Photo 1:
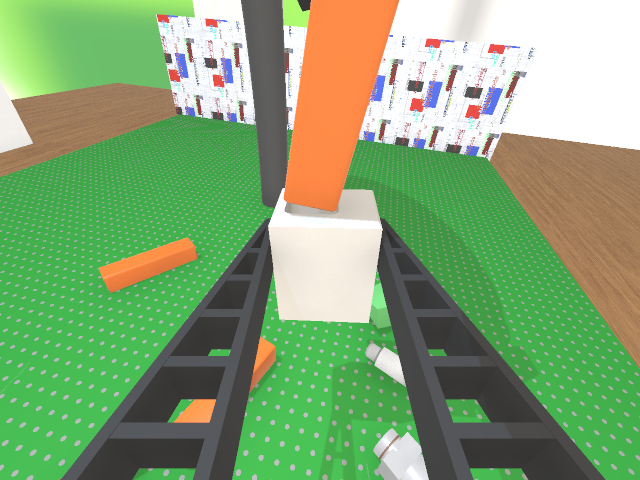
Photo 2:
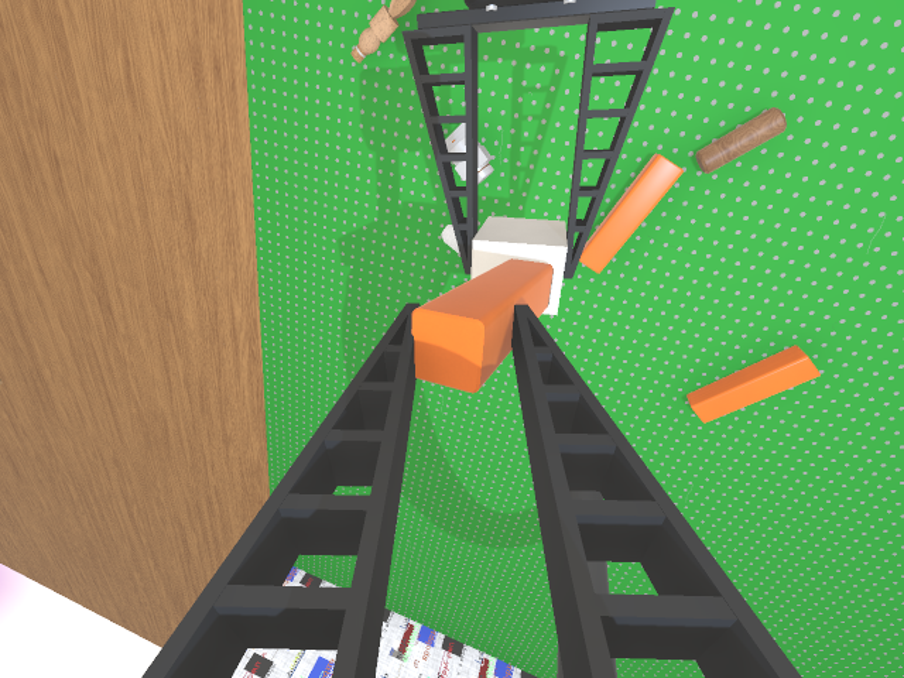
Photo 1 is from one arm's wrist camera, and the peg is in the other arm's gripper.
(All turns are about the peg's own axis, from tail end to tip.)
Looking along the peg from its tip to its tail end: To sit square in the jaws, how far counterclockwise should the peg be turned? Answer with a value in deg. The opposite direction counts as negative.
-3
